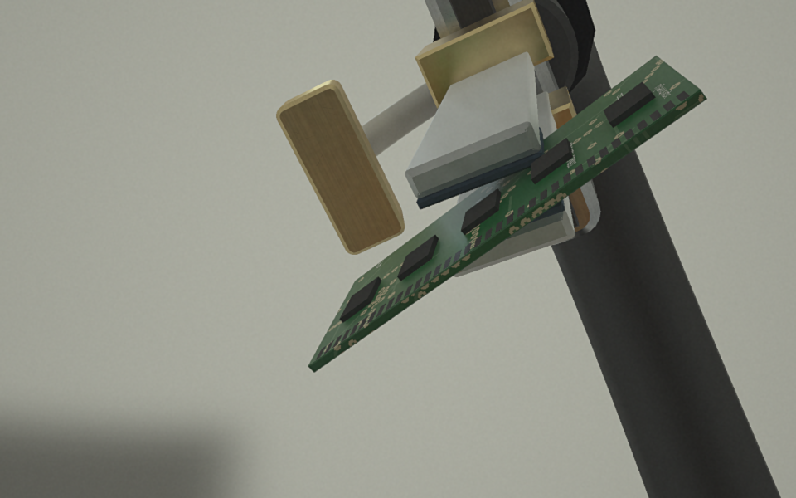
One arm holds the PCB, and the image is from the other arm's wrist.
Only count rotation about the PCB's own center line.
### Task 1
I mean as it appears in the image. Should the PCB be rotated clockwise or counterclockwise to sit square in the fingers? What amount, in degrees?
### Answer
clockwise, 16°

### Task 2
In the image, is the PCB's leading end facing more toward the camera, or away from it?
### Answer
toward
